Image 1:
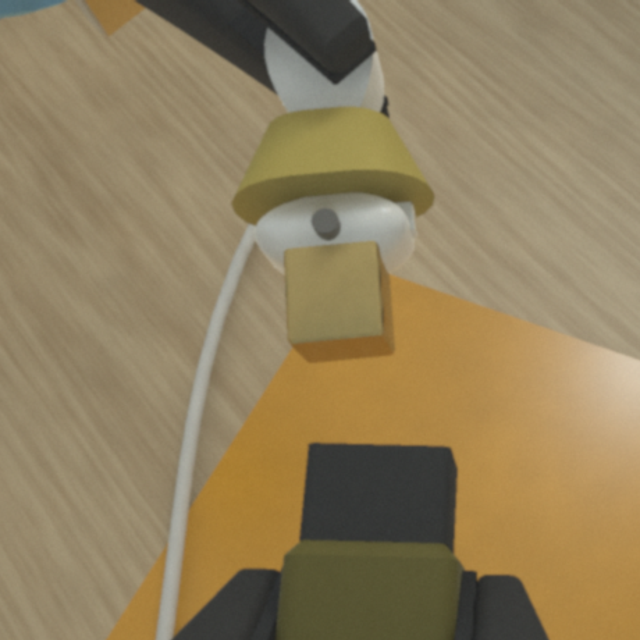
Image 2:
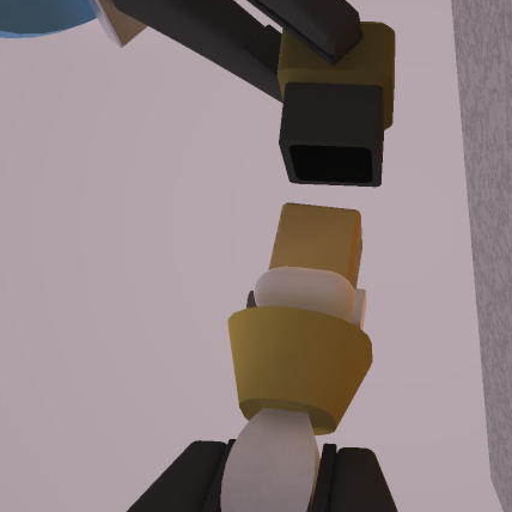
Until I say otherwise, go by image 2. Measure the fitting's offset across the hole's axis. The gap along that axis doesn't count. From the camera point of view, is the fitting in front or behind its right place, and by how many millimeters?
In front, 6.6 mm
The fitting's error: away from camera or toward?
Toward the camera.
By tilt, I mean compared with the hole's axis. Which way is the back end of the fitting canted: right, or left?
It's canted left.
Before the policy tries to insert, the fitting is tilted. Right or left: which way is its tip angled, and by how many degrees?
Right, 5 degrees
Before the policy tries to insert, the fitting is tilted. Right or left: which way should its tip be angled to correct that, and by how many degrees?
Left, 5 degrees
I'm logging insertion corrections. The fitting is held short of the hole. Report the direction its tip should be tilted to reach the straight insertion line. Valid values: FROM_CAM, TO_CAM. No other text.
TO_CAM
